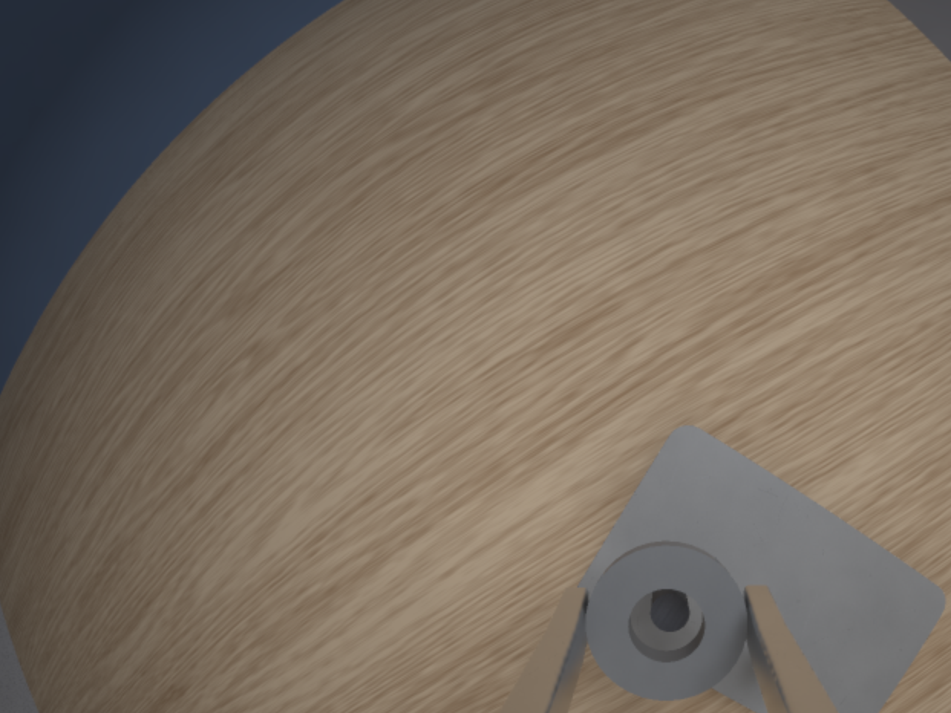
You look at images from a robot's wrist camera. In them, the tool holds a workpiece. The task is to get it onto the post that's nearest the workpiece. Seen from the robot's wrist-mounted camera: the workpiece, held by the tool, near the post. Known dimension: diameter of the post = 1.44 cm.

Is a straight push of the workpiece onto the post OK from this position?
Yes. It's lined up and straight, so guide it straight on.
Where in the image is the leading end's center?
(666, 616)
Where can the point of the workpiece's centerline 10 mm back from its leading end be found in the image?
(666, 624)
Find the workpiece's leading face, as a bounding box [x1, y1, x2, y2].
[590, 541, 741, 686]
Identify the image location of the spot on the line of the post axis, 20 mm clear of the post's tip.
(670, 626)
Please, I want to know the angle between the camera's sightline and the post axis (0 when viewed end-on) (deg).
13 deg
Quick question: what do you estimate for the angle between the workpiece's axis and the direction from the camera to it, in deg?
15 deg
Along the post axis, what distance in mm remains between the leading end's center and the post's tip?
Hard to tell when looking along the axis: about 0 to 17 mm. A look from the side would settle it.
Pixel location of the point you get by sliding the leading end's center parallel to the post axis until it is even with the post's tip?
(666, 613)
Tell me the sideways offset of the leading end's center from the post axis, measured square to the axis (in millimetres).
1.4 mm
